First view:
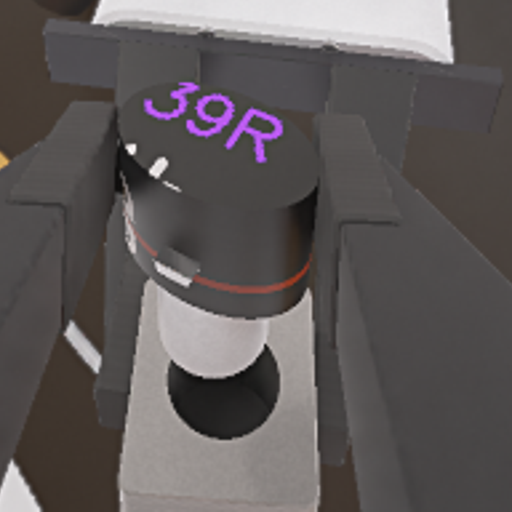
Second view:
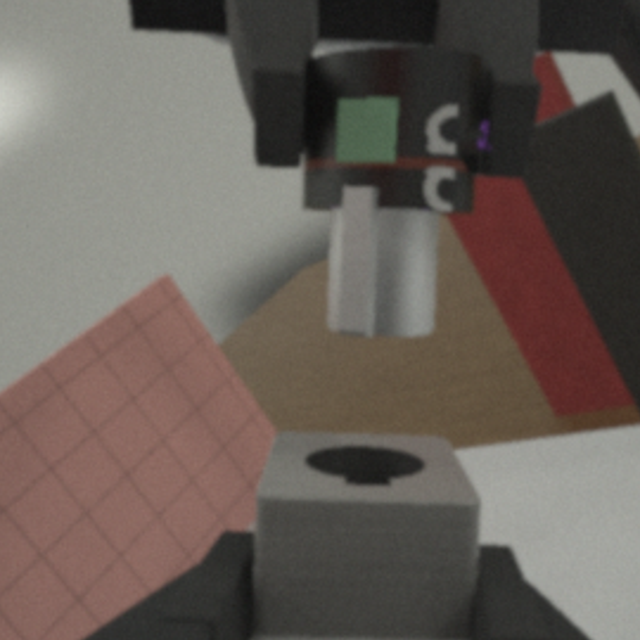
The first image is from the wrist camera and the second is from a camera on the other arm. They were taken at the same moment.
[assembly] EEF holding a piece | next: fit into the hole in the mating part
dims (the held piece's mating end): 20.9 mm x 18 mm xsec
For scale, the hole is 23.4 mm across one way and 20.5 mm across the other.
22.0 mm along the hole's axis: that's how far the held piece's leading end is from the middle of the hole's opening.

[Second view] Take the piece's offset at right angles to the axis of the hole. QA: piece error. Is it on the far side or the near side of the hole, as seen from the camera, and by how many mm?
Far side, 3 mm
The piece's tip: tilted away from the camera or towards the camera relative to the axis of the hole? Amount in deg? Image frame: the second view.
0°
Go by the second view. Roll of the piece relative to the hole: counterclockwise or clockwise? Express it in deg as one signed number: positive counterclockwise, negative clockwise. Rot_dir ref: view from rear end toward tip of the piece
-25
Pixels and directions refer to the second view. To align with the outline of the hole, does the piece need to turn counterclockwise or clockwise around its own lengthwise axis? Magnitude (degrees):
Counterclockwise, 25°
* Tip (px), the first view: [213, 324]
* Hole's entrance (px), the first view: [223, 378]
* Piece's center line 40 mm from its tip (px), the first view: [215, 160]
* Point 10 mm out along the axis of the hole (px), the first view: [224, 347]
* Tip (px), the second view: [380, 330]
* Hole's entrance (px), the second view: [365, 461]
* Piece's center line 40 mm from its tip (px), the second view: [390, 88]
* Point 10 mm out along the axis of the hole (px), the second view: [367, 403]
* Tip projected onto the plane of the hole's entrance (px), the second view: [374, 456]
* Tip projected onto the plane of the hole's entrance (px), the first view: [212, 395]
